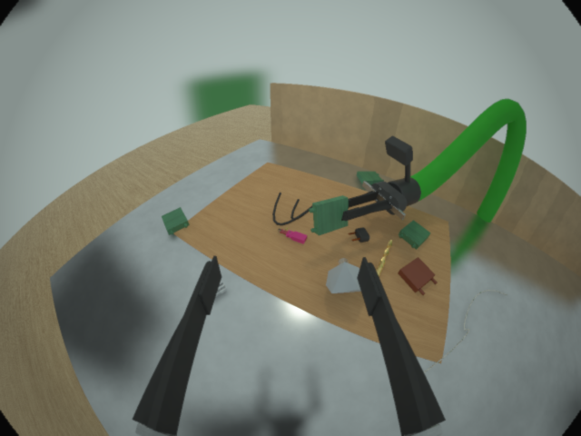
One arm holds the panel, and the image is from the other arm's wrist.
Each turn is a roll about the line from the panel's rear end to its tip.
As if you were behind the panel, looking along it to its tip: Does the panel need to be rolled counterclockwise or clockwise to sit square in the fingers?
counterclockwise

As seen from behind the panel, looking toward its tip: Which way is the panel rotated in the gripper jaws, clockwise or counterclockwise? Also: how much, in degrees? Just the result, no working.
clockwise, 20°
